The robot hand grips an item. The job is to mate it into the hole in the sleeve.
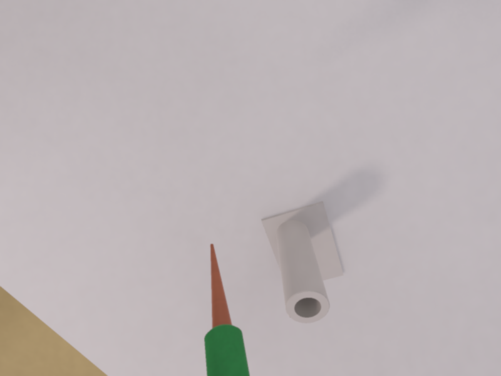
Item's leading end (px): (211,244)
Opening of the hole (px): (307,307)
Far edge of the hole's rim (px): (307,317)
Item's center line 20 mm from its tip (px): (217,293)
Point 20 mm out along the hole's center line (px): (315,344)
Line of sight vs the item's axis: 44°
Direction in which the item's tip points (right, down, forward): [-0.17, -0.57, 0.80]
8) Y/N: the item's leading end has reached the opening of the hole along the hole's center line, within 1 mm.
No
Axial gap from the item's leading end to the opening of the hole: 0.0211 m
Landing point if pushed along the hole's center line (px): (217,214)
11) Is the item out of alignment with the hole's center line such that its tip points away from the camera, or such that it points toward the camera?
Toward
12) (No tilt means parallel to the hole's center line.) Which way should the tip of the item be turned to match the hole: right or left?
Right
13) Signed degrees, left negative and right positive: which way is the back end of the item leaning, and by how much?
+10°
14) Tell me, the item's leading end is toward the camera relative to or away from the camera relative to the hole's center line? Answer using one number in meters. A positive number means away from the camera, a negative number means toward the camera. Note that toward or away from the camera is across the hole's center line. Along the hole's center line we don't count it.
-0.0517
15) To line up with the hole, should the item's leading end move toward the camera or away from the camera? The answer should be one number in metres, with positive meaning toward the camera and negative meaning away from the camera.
-0.0517
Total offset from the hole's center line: 0.0626 m
